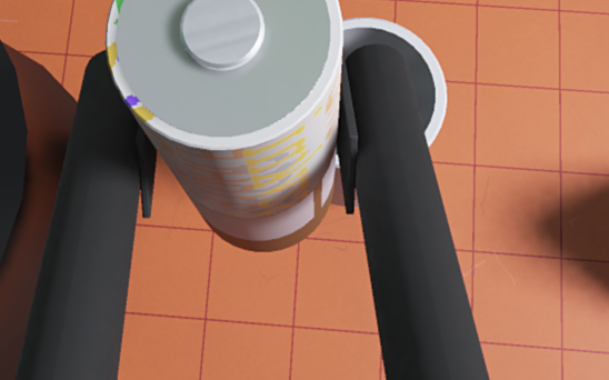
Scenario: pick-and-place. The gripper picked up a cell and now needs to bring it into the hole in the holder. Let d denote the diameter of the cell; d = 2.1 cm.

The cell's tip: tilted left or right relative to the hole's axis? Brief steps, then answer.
Tip at (263, 181)
50 mm back along its center line: (239, 92)
If it were straight, that would be at (257, 100)
The difference has a component of 17.8 px left
At about 9.51 px/mm, that's 17.8 / 9.51 = 1.9 mm
Its rear end leans asin(1.9 / 50) = 2° that way, so its tip points right
Answer: right
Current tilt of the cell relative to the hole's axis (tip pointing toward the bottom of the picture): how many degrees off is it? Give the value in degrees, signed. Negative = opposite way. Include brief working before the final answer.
Tip at (263, 181)
50 mm back along its center line: (239, 92)
If it were straight, that would be at (257, 100)
The difference has a component of 7.9 px toward the top of the picture
At about 9.23 px/mm, that's 7.9 / 9.23 = 0.9 mm
Its rear end leans asin(0.9 / 50) = 1° that way, so its tip points toward the bottom of the picture
Answer: 1
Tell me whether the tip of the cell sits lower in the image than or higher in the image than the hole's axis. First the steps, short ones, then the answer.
Tip at (263, 181), hole at (365, 93)
Gap along the axis ≈ 4.9 mm
Pushed straight in, it lands at (263, 187)
Its miss has a component of 93.4 px toward the bottom of the picture
Scale that way ≈ 6.31 px/mm
Offset = 93.4 / 6.31 = 14.8 mm
Answer: lower
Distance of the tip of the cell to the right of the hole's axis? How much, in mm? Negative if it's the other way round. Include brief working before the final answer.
Tip at (263, 181), hole at (365, 93)
Gap along the axis ≈ 4.9 mm
Pushed straight in, it lands at (263, 187)
Its miss has a component of 103.9 px left
Scale that way ≈ 6.43 px/mm
Offset = 103.9 / 6.43 = 16.2 mm
Answer: -16.2
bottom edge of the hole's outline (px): (368, 161)
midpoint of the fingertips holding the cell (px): (245, 82)
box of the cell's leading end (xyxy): [194, 114, 333, 252]
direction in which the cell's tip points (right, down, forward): [0.07, 0.32, 0.95]
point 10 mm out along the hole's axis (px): (371, 76)
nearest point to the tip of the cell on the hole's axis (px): (368, 85)
